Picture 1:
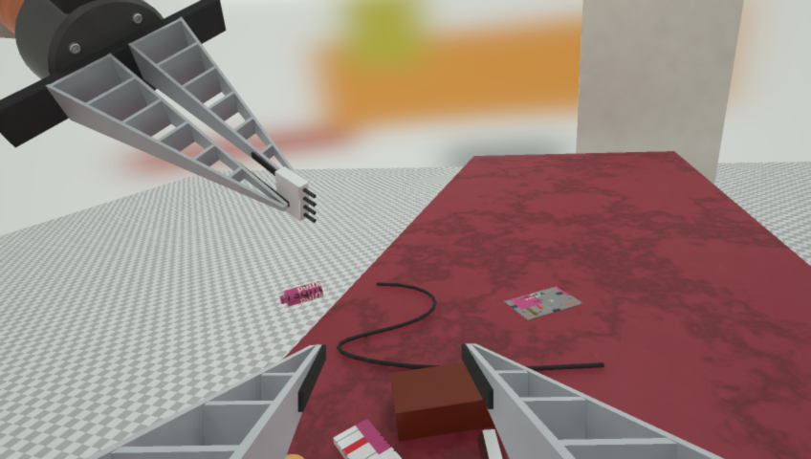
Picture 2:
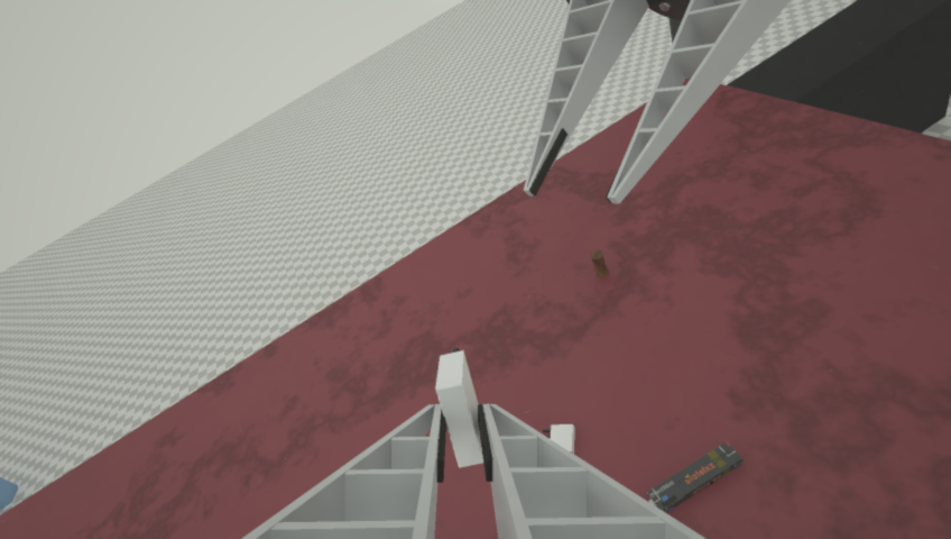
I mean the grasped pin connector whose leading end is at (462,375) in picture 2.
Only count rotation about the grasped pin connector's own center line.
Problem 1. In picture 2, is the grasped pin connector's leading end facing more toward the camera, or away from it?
away

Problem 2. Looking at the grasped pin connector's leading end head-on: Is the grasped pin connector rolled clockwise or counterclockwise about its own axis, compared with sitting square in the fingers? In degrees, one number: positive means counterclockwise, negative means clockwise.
-15

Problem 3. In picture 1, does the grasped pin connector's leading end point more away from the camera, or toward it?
toward
